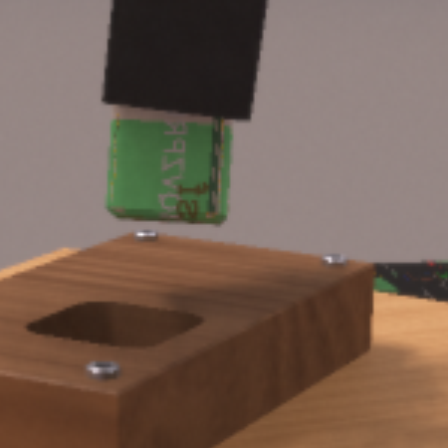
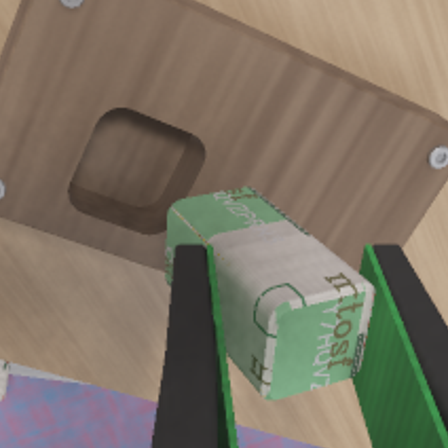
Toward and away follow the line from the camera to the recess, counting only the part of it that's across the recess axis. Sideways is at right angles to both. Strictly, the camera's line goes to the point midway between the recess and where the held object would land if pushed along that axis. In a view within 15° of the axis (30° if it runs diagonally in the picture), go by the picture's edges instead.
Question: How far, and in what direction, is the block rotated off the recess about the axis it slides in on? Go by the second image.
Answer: 25 degrees counterclockwise
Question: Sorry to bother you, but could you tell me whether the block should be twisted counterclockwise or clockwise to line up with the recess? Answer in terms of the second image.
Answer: Clockwise
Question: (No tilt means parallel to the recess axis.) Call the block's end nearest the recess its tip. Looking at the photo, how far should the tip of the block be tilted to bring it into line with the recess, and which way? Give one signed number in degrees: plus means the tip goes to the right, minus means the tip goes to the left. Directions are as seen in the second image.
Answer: 13°
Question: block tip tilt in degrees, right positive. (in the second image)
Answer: -13
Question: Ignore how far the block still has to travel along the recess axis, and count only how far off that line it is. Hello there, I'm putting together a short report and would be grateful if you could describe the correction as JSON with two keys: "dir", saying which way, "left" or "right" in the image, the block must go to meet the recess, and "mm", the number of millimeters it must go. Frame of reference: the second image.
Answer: {"dir": "left", "mm": 8}
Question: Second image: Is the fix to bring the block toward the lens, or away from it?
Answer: Toward the lens, 10 mm.
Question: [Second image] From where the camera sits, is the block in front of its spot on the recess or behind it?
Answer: behind
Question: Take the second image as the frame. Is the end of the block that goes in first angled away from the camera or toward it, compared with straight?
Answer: toward
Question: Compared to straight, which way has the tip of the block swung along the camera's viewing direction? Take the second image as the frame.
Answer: Toward the camera
